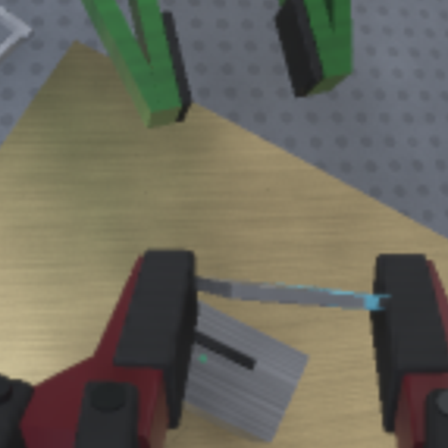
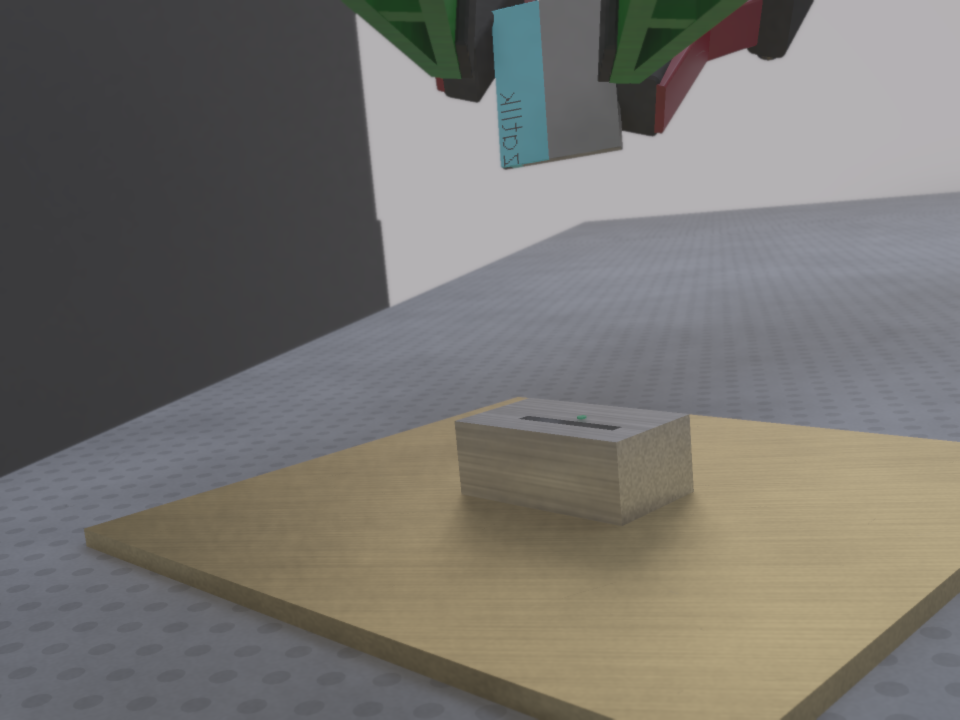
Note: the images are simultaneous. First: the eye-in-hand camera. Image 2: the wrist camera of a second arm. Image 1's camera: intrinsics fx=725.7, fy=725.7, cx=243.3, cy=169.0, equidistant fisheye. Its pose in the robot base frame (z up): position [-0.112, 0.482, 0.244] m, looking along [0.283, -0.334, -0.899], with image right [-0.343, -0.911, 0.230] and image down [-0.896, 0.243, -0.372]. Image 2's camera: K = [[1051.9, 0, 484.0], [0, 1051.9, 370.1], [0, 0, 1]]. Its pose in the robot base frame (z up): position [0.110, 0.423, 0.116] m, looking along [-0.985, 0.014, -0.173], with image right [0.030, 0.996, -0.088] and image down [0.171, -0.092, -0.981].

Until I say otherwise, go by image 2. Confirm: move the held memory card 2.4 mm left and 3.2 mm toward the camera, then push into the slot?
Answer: Not yet. That move goes the wrong way. Swing the held memory card's rear end 16 deg toward the camera, pivoting on its leading end. Roll it 23 deg clockwise, as seen from its rear end. Shift the held memory card 2.4 mm left and 3.2 mm away from the camera. Then guide it straight in.
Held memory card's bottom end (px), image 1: (247, 286)
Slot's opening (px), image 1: (210, 343)
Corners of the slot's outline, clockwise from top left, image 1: (168, 315), (257, 360), (252, 371), (163, 325)
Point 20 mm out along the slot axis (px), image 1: (227, 330)
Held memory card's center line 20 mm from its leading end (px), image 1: (285, 293)
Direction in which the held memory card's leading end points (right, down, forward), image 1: [-0.28, 0.10, 0.95]
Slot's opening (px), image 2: (568, 422)
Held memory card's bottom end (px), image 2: (560, 159)
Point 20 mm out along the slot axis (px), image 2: (561, 325)
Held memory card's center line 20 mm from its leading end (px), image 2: (554, 58)
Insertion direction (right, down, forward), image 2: [0.09, 0.98, 0.17]
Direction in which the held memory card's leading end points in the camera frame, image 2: [0.06, 0.99, -0.10]
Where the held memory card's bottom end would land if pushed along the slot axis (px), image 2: (580, 425)
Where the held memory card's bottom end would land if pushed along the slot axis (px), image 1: (198, 333)
